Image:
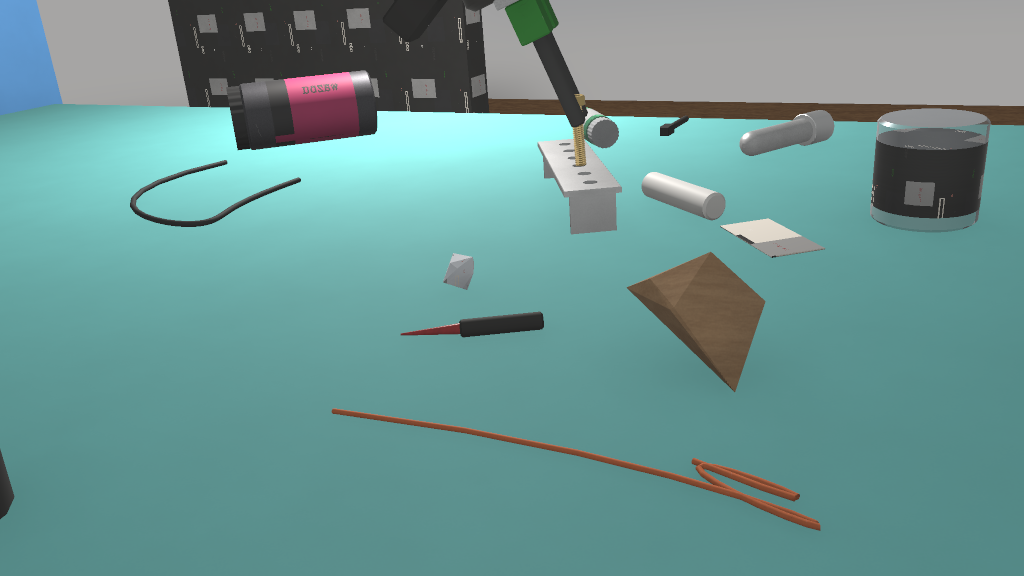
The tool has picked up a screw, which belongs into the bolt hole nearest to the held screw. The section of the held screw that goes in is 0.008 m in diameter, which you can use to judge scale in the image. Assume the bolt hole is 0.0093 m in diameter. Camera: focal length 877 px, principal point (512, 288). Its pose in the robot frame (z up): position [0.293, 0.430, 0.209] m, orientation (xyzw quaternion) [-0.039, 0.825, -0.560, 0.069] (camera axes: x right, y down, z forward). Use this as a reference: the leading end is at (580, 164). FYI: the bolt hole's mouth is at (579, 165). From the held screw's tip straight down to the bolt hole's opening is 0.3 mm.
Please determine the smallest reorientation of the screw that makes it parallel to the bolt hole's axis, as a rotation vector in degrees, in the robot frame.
[0, -2, 0]
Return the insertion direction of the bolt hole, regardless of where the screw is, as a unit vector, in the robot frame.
[0.00, 0.00, -1.00]
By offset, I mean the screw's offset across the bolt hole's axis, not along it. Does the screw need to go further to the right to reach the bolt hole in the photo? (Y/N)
N
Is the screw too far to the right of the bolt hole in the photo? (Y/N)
Y
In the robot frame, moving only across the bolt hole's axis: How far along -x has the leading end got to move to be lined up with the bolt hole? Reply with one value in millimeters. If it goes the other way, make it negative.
-1.4
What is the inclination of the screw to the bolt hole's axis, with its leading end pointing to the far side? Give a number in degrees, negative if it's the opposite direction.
0
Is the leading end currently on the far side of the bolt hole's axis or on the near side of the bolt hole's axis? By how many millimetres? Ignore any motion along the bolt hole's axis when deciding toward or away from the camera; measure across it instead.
Hard to tell from this view: somewhere between 7.0 mm to the near side and 6.0 mm to the far side. I'd look again from closer, or from another side.
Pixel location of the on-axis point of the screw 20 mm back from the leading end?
(578, 136)
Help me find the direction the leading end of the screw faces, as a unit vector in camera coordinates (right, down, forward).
[0.11, 0.93, 0.36]
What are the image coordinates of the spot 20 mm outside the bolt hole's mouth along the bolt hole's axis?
(577, 136)
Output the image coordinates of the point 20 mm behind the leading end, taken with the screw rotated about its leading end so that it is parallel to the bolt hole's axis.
(579, 136)
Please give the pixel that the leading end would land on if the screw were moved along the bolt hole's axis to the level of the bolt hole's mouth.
(581, 165)
